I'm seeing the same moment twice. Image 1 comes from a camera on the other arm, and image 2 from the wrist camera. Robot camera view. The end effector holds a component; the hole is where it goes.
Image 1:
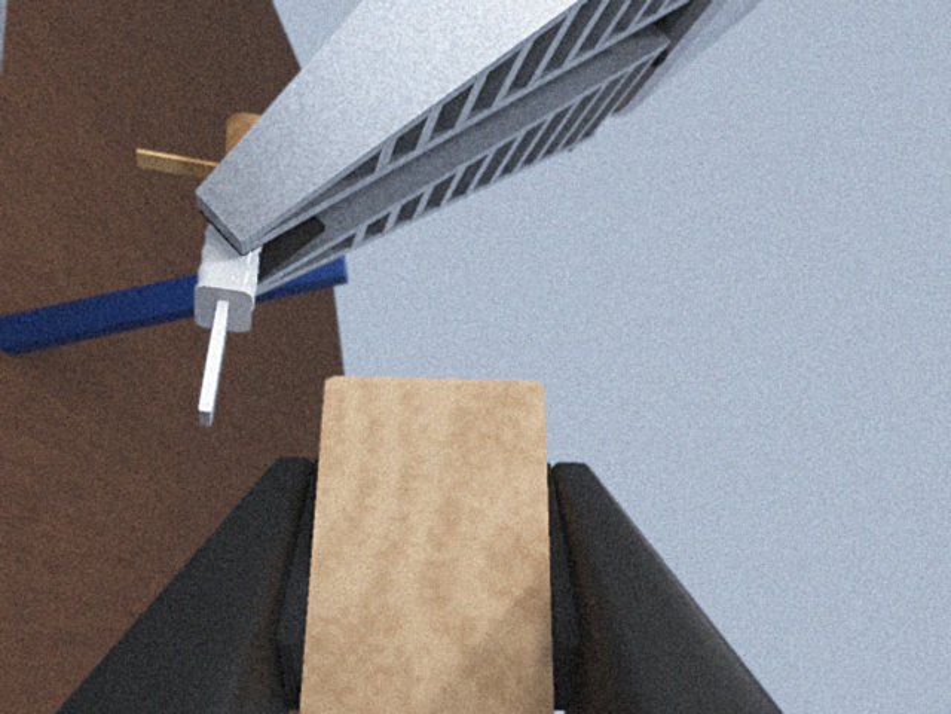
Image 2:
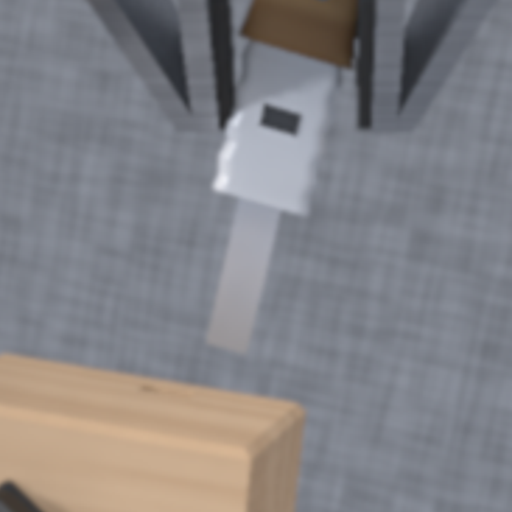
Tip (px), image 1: x=205, y=418
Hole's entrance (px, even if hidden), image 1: x=389, y=428
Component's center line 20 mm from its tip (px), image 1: x=230, y=268
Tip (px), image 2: x=226, y=347
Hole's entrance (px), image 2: x=165, y=391
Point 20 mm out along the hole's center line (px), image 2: x=183, y=137
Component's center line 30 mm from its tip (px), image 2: x=305, y=10
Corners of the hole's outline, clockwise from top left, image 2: x=137, y=389, x=143, y=385, x=194, y=394, x=188, y=398
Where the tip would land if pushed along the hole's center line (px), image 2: x=225, y=354
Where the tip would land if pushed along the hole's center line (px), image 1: x=204, y=424
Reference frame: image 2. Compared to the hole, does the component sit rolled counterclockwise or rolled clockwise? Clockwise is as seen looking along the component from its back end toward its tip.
Counterclockwise
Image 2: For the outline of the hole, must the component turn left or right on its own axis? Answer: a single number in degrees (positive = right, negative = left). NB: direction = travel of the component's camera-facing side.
-13
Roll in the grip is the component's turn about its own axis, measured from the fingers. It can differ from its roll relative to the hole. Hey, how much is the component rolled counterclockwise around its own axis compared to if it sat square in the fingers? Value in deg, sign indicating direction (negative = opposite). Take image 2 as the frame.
1
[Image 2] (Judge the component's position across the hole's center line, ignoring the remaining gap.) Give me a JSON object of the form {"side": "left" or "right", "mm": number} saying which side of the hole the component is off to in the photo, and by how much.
{"side": "right", "mm": 5.1}
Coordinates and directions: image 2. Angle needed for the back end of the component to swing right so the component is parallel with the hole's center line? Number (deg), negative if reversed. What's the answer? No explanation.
-8
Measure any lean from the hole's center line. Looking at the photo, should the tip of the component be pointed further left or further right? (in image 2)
It should be pointed further right.
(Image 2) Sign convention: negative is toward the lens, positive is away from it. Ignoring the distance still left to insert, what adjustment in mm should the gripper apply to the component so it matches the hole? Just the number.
-19.2
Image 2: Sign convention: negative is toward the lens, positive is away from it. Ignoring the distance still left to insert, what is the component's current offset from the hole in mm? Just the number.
19.2
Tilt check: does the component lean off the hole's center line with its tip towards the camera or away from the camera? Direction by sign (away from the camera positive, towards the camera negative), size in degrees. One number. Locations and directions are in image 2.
2
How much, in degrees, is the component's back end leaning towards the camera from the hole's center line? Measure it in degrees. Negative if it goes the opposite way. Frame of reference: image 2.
2
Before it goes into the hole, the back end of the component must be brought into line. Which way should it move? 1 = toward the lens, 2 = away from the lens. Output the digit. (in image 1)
1
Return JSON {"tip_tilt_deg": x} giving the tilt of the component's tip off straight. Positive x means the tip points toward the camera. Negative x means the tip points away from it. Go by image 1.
{"tip_tilt_deg": 9}
